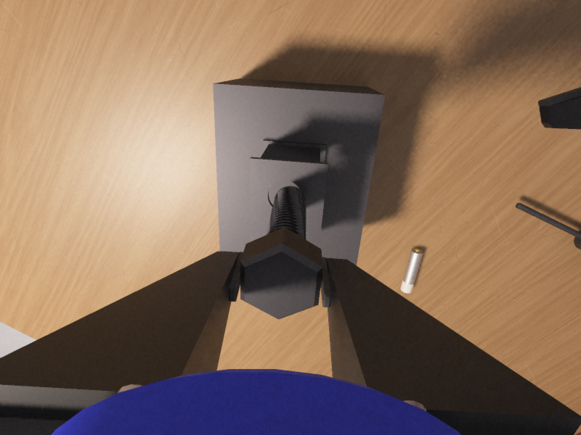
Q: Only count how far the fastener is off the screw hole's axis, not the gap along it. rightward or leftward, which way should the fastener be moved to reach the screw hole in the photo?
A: leftward
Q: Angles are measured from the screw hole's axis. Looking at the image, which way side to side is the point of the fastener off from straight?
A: Left
